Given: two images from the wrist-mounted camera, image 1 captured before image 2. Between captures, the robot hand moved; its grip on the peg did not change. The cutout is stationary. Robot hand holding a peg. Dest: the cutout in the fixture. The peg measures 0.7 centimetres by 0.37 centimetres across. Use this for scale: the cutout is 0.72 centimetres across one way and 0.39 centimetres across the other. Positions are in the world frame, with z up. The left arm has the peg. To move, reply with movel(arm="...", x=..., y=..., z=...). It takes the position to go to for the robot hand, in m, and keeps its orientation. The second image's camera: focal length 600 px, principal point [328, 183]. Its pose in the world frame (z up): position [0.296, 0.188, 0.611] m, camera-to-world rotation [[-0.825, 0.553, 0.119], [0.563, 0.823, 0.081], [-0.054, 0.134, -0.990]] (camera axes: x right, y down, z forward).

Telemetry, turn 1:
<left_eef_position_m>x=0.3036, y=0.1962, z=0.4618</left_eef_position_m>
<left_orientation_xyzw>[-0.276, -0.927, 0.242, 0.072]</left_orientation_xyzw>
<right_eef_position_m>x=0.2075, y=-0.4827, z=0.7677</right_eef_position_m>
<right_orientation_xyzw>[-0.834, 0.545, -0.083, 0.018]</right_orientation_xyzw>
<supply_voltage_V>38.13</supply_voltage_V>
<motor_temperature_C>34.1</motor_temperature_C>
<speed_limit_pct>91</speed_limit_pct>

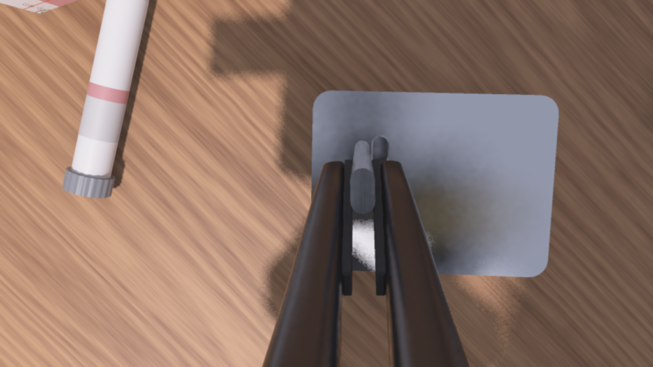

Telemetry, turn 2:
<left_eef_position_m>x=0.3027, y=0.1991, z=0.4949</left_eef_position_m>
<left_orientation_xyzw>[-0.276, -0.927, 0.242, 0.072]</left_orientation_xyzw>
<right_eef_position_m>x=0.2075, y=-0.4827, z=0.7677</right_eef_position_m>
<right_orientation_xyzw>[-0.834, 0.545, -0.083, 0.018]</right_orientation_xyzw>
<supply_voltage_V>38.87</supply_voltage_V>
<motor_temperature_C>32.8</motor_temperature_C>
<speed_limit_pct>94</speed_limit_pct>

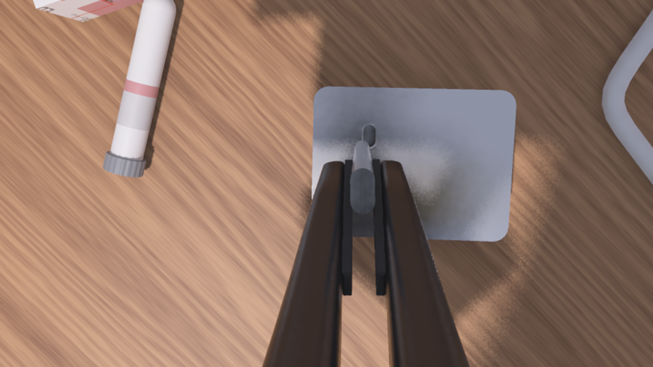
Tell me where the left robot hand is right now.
x=0.3027, y=0.1991, z=0.4949

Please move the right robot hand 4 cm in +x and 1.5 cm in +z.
movel(arm="right", x=0.2475, y=-0.4827, z=0.7827)

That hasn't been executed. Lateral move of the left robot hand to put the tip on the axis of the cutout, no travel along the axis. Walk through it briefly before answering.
Now at x=0.3027, y=0.1991, z=0.4949
Move by x=-0.0034, y=-0.0010, z=0.0000
x: 0.3027 - 0.0034 = 0.2993
y: 0.1991 - 0.0010 = 0.1981
z: 0.4949 + 0.0000 = 0.4949
Final answer: movel(arm="left", x=0.2993, y=0.1981, z=0.4949)

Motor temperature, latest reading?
32.8 C

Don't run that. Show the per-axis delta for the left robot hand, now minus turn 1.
x=-0.0009, y=0.0029, z=0.0331
